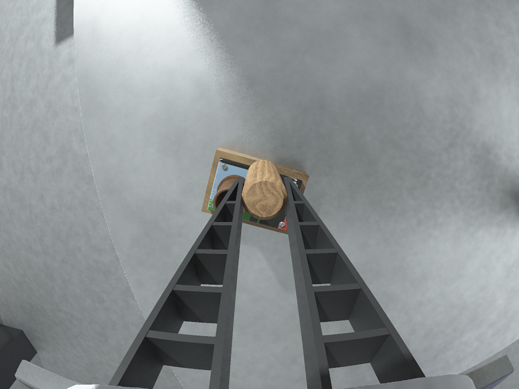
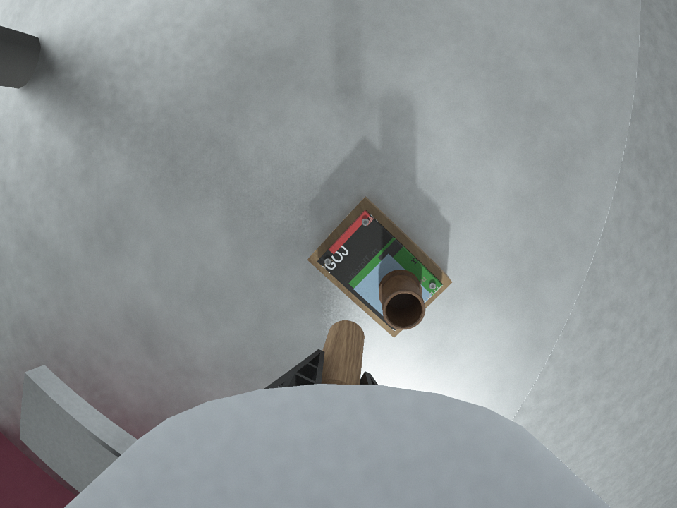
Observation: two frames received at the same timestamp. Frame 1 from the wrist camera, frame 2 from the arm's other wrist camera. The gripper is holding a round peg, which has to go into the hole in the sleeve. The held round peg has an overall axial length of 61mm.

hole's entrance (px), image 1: (229, 204)
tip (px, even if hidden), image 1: (262, 174)
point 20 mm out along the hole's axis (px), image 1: (226, 213)
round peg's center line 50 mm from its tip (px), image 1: (264, 193)
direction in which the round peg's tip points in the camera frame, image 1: [0.00, -0.24, 0.97]
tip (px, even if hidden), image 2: (346, 335)
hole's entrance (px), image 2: (404, 310)
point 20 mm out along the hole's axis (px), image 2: (407, 324)
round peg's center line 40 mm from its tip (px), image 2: (338, 374)
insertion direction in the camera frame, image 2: [0.10, -0.21, 0.97]
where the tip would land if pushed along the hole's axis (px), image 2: (348, 326)
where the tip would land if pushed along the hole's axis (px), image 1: (262, 171)

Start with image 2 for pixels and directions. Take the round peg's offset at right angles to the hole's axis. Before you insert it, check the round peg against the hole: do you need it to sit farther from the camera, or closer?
Closer

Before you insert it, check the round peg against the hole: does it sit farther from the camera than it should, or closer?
Farther
